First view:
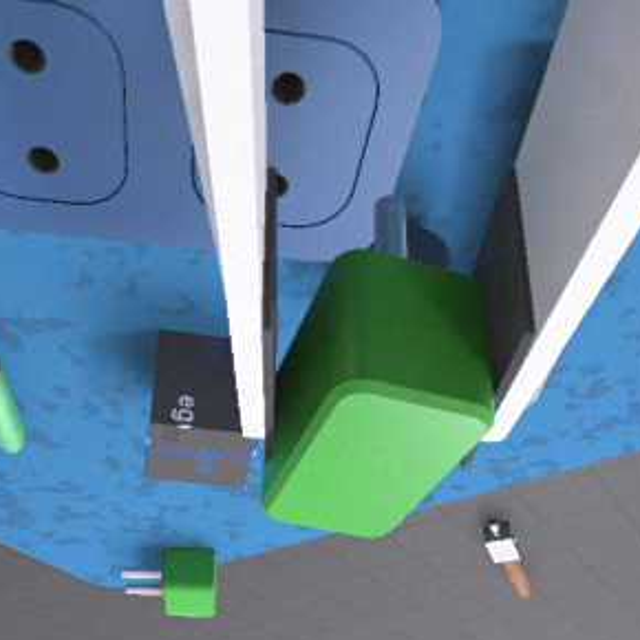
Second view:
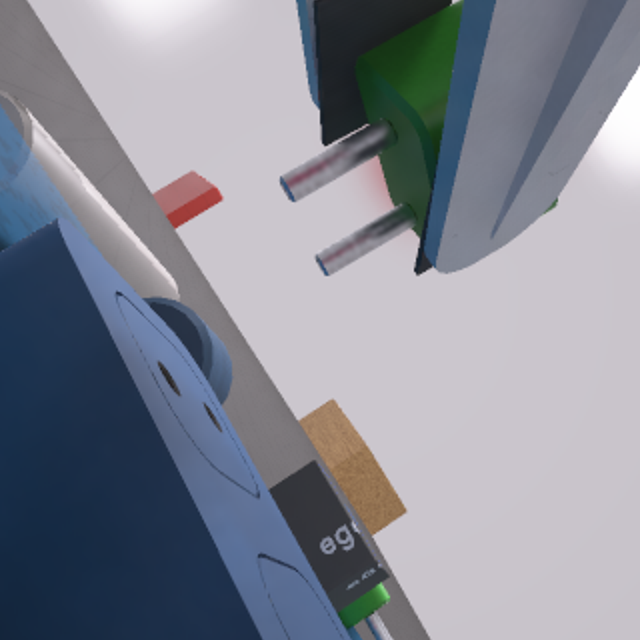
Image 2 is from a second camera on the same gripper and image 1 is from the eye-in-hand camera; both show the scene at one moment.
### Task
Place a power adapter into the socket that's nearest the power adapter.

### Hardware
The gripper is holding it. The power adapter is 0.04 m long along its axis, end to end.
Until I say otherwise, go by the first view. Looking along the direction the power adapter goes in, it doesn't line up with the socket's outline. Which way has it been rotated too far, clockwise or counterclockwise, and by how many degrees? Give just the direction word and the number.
clockwise 10
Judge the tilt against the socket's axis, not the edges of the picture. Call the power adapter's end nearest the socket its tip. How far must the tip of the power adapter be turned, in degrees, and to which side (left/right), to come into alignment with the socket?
2 degrees, left
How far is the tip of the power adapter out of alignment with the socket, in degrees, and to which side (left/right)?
2 degrees, right
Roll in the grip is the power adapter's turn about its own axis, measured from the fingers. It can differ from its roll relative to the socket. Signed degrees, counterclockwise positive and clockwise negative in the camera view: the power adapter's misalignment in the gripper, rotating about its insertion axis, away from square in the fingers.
-17°
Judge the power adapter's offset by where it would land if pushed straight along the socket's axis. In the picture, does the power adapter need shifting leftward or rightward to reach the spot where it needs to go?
It needs shifting leftward.
